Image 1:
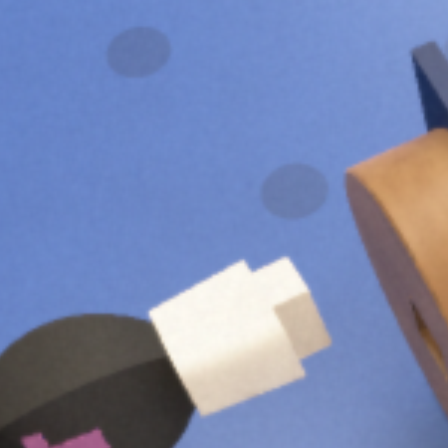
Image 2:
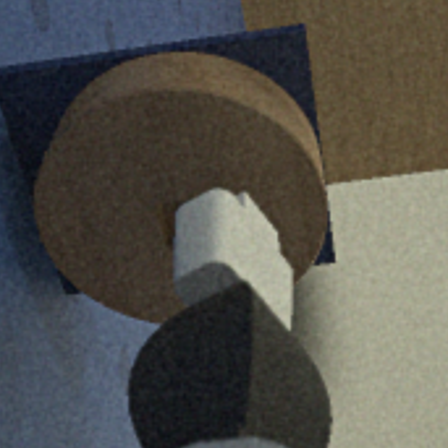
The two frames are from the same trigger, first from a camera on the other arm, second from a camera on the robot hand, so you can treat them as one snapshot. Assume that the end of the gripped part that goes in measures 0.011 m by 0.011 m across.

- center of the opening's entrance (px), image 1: (429,341)
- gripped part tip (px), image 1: (310,300)
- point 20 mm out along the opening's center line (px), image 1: (319,394)
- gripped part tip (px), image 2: (235,224)
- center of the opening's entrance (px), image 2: (188,223)
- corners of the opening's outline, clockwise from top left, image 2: (154,204), (211,196), (221,242), (166,249)
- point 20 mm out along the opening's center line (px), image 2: (180,290)
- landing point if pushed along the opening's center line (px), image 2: (236,178)
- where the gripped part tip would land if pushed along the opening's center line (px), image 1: (394,261)
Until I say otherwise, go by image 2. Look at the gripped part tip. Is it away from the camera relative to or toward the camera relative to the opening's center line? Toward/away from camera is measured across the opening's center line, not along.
toward
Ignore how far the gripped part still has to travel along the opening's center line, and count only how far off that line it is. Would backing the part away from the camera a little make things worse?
No
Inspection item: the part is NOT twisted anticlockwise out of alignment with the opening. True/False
False
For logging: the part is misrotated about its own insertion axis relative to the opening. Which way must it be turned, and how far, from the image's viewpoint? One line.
clockwise 24 degrees
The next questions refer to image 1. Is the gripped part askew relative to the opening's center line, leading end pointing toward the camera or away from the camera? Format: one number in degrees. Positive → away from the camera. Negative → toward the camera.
0
